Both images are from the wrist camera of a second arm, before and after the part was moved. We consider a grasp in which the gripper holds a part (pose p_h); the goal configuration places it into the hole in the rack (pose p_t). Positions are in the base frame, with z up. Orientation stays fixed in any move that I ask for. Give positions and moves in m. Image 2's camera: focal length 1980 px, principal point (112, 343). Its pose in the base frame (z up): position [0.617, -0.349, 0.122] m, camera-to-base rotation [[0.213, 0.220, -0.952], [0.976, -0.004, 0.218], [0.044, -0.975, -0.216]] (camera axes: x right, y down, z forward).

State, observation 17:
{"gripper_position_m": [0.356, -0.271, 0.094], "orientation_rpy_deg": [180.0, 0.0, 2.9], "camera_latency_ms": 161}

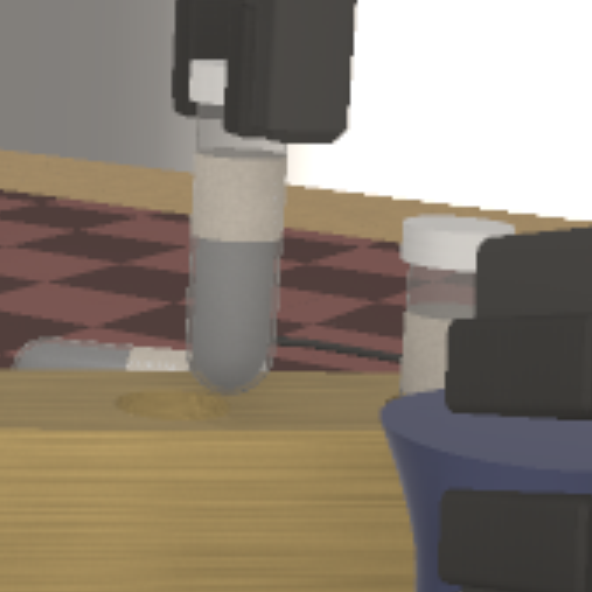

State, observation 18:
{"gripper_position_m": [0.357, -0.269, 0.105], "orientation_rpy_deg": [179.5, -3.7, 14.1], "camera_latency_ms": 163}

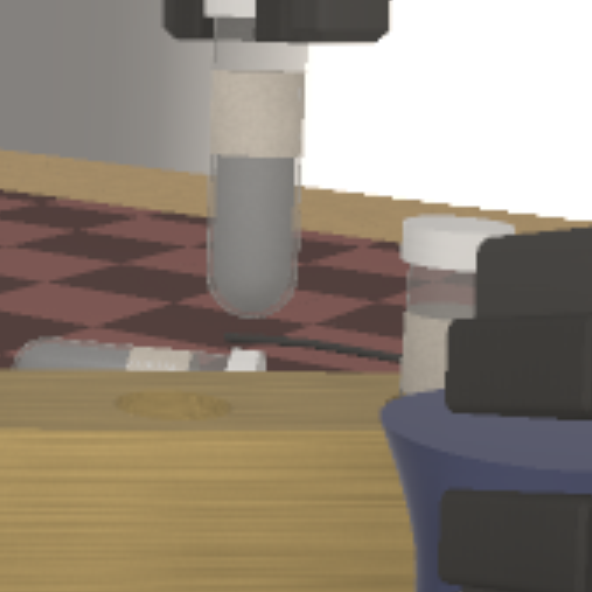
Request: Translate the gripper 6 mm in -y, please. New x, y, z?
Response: [0.357, -0.275, 0.105]

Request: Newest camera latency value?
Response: 163 ms
